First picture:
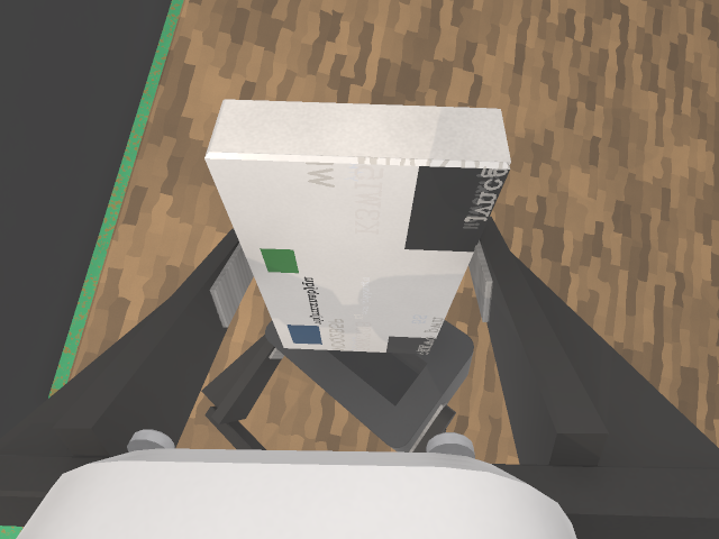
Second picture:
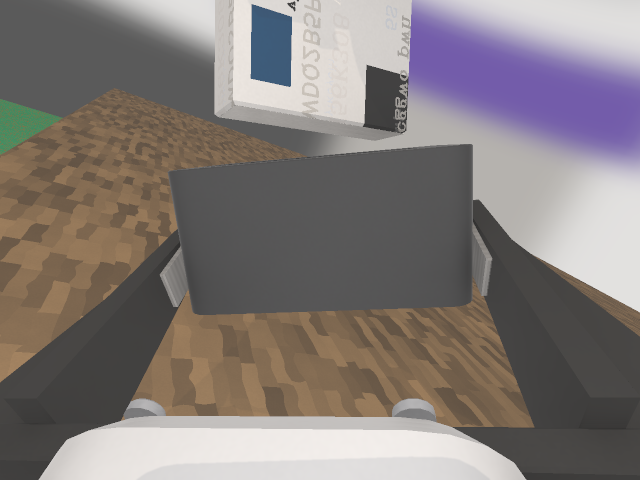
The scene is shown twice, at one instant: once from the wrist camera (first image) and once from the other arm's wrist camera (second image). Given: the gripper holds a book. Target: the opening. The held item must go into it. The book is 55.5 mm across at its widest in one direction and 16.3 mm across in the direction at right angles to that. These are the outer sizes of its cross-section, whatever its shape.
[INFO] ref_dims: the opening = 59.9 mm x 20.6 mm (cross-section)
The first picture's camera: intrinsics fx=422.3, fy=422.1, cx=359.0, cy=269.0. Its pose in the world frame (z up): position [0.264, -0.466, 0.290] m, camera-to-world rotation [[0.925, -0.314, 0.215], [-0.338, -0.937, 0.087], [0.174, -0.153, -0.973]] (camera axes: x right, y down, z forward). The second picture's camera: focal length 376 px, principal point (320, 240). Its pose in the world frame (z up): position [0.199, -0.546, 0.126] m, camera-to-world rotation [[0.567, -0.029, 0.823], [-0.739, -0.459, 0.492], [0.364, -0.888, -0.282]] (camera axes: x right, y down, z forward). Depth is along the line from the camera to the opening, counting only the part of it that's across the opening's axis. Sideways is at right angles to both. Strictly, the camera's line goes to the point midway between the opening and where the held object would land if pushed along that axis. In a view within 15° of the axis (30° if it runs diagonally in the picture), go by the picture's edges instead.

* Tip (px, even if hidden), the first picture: (357, 332)
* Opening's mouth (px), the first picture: (353, 339)
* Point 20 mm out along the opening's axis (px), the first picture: (343, 323)
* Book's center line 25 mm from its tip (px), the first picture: (357, 304)
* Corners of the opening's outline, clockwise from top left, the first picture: (317, 282), (427, 363), (395, 406), (286, 318)
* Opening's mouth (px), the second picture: (310, 157)
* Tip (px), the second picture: (316, 125)
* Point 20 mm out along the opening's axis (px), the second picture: (303, 85)
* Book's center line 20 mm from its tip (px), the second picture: (318, 55)
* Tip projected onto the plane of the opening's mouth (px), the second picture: (319, 156)
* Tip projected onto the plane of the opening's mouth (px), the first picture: (361, 338)

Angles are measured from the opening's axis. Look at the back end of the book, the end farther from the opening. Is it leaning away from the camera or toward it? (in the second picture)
Away

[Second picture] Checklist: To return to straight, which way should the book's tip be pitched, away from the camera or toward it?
The tip should be pitched 9° away from the camera.

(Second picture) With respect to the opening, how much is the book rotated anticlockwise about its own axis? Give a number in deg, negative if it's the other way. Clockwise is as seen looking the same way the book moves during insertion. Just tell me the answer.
38

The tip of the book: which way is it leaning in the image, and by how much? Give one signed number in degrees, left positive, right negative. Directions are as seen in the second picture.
7°

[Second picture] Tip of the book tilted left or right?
Left

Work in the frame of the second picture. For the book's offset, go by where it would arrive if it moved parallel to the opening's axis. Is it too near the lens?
No

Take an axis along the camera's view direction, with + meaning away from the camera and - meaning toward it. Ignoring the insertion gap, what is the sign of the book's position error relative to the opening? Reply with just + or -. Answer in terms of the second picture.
+

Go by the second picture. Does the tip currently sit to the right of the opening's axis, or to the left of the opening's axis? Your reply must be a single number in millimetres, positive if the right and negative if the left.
3

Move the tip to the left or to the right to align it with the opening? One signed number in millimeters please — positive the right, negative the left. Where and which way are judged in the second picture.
-3
